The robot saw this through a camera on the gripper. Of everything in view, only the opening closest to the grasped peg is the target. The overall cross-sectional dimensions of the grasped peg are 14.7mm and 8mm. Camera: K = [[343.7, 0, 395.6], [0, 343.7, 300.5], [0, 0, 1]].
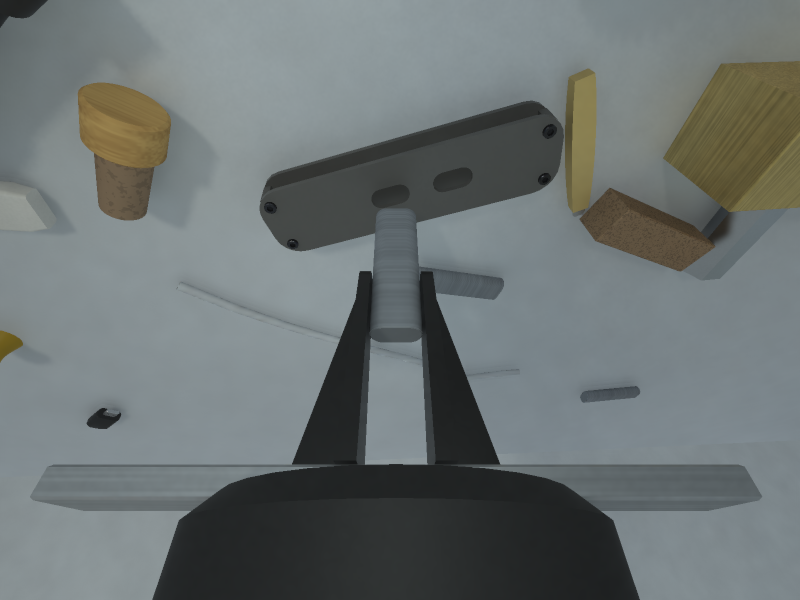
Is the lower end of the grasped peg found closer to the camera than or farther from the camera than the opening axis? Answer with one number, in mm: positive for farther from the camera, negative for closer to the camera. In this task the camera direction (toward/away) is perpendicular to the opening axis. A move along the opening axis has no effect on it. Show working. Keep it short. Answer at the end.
Tip at (396, 216), opening at (390, 196)
Gap along the axis ≈ 9.2 mm
Pushed straight in, it lands at (393, 202)
Its miss has a component of 6.2 px farther from the camera
Scale that way ≈ 2.27 px/mm
Offset = 6.2 / 2.27 = 2.7 mm
=> 2.7
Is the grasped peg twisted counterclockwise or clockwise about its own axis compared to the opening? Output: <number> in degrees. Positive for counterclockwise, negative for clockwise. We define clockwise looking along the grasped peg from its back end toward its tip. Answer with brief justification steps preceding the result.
Across its tip, its midline runs from (376, 216) to (415, 216)
Matched to the opening, that would run from (377, 220) to (415, 213)
So it's rolled about 13° clockwise
=> -13
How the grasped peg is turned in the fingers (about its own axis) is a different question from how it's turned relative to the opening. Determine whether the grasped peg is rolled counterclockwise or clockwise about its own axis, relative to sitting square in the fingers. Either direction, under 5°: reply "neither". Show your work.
Across its tip, its midline runs from (376, 216) to (415, 216)
Square in the fingers, that would run from (376, 216) to (415, 216)
So it's rolled about 0°
=> neither
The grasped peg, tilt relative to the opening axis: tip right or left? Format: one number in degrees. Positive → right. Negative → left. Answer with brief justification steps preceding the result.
Tip at (396, 216)
50 mm back along its center line: (396, 330)
If it were straight, that would be at (414, 326)
The difference has a component of 18.6 px left
At about 3.63 px/mm, that's 18.6 / 3.63 = 5.1 mm
Its back end leans asin(5.1 / 50) = 6° that way, so its tip points right
=> 6
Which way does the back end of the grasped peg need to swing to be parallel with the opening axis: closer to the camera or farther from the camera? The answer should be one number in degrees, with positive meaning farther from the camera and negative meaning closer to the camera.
-1
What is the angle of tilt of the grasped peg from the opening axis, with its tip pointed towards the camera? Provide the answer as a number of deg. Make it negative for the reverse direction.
1
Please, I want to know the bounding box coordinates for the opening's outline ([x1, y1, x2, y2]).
[371, 184, 409, 208]
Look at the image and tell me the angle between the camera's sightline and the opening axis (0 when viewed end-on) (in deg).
33°
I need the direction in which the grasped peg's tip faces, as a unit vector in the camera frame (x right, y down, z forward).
[0.00, -0.78, 0.62]
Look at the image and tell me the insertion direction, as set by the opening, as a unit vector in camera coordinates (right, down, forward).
[-0.10, -0.76, 0.65]
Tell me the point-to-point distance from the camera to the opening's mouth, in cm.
13.6 cm
